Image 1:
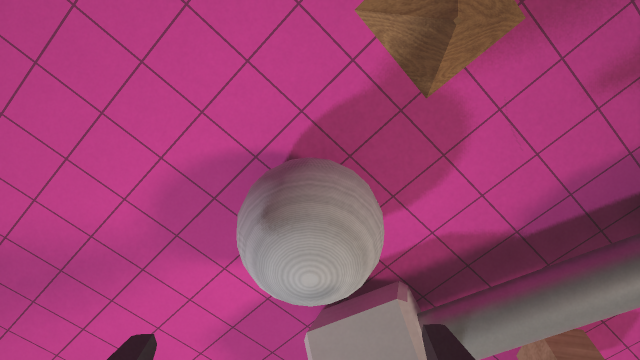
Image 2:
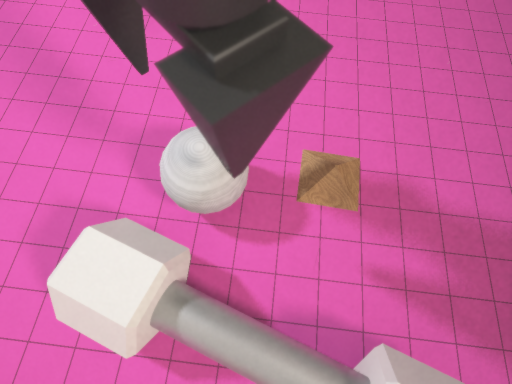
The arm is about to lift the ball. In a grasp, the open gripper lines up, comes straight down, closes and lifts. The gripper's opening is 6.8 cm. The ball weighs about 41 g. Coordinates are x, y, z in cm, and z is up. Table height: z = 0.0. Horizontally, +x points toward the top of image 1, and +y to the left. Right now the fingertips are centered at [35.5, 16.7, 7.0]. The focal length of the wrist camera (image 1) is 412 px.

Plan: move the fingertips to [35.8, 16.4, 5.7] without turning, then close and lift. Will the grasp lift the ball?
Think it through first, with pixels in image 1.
Open fingertips: [182, 293] and [426, 284]
Their height above the table: 5.7 cm
Way in: clear.
Between the pads: nothing. They close 0.6 cm short of it.
Answer: No.

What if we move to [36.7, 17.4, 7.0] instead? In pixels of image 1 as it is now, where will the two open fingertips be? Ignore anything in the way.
[118, 304] and [400, 294]

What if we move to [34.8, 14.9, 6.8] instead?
[232, 350] and [485, 342]
